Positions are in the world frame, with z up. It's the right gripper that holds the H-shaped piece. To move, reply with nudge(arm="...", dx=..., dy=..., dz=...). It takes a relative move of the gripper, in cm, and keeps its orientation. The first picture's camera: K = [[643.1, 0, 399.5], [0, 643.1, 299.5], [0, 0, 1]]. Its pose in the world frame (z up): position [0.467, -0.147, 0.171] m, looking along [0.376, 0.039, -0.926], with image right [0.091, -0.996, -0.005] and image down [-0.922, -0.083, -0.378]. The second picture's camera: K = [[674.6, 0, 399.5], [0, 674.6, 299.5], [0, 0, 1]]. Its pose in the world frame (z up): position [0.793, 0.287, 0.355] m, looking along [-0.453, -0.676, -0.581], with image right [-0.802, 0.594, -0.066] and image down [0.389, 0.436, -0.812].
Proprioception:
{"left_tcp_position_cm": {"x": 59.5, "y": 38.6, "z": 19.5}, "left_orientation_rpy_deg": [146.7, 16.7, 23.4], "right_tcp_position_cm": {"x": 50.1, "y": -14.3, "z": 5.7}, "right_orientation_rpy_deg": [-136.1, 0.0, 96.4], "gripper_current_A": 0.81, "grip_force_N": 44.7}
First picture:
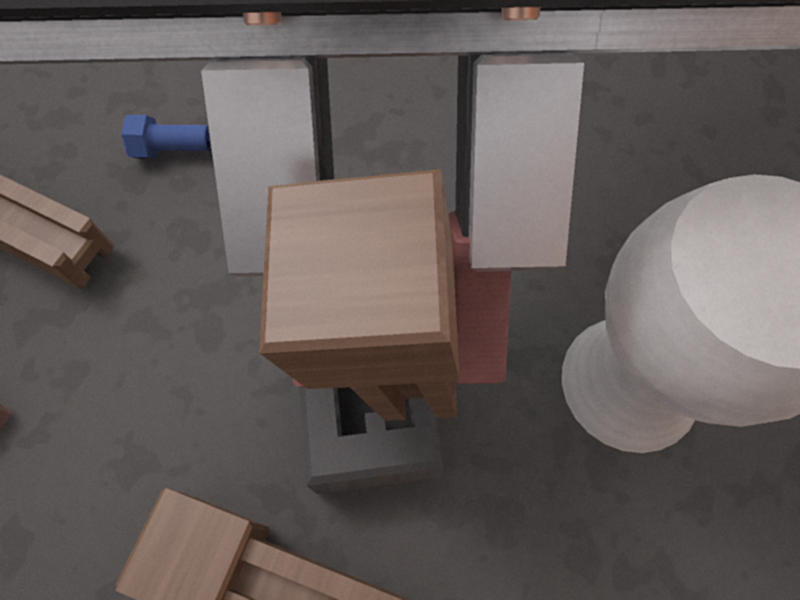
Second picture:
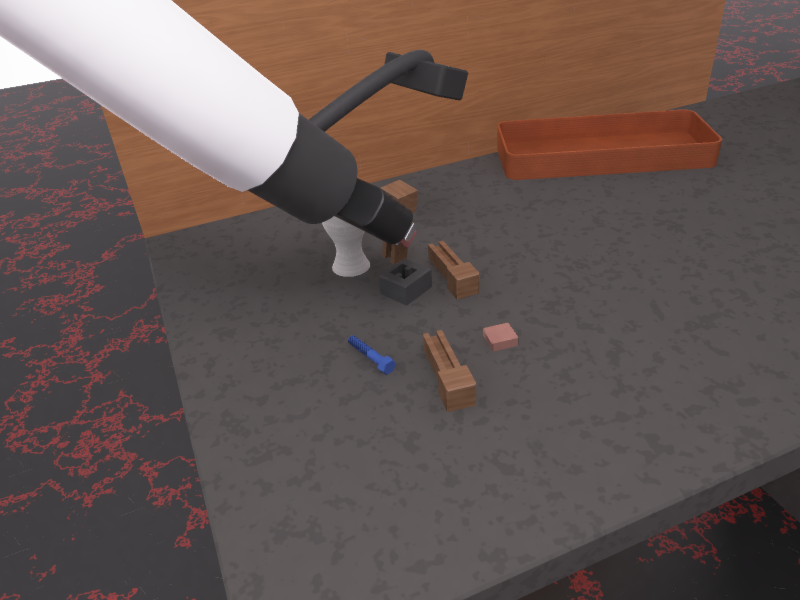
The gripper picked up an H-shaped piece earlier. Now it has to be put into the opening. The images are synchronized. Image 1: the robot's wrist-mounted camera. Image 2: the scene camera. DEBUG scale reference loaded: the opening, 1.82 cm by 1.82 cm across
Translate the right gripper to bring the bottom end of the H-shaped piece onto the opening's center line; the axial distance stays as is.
nudge(arm="right", dx=-0.1, dy=1.1, dz=0.0)
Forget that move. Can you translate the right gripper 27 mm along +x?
nudge(arm="right", dx=2.7, dy=0.0, dz=0.0)
